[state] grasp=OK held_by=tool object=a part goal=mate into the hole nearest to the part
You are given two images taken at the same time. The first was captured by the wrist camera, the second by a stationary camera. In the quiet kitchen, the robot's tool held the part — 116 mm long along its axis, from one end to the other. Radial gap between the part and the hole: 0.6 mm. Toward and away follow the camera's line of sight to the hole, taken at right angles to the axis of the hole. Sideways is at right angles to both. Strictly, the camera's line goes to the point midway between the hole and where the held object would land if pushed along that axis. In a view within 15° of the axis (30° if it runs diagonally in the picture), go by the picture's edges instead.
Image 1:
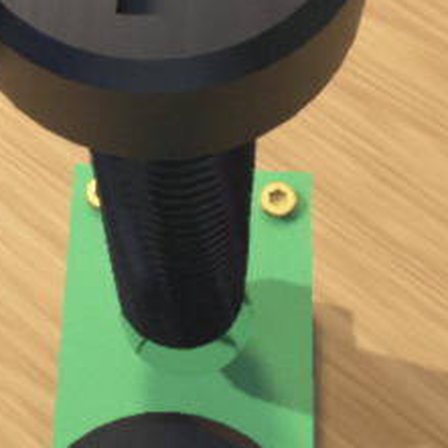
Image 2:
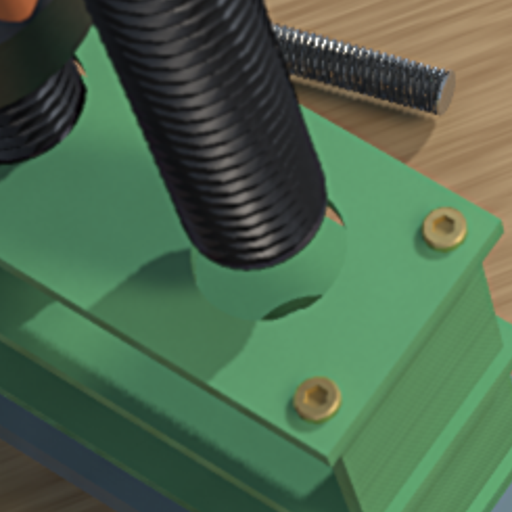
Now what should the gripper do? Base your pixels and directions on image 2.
It's lined up and straight, so guide it straight in.
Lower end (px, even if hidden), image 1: (181, 288)
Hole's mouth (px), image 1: (186, 310)
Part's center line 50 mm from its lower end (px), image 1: (173, 167)
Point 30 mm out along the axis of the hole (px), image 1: (182, 249)
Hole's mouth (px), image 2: (268, 249)
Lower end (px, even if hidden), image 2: (256, 206)
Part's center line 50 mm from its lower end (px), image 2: (184, 23)
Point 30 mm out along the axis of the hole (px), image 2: (230, 148)
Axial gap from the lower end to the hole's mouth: 11.9 mm
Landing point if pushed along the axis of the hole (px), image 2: (270, 245)
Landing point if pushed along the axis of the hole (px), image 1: (183, 311)
